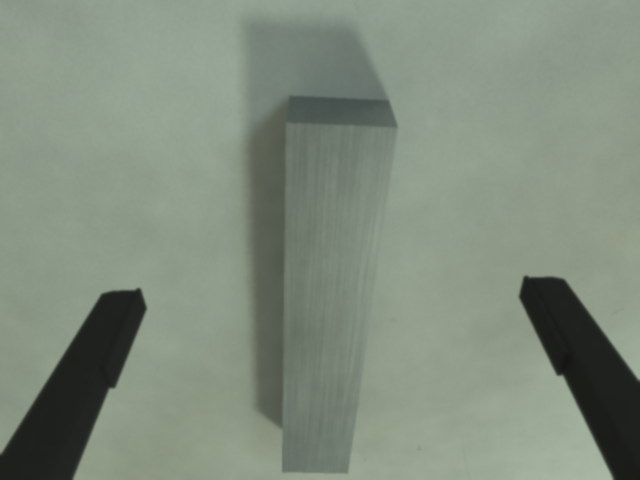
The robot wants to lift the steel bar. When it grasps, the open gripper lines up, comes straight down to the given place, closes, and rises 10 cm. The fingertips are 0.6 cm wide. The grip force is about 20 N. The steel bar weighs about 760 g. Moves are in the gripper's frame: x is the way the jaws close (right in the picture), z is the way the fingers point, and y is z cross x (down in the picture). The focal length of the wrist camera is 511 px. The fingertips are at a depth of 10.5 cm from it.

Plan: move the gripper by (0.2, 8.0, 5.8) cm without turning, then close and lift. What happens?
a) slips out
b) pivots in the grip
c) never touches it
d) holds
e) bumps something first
d
